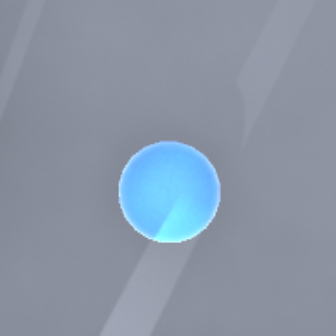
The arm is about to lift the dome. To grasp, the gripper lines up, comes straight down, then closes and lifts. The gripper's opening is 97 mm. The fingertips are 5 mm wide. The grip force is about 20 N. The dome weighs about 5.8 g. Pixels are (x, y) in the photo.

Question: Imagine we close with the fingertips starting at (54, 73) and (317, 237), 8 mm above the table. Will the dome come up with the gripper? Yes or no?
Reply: No
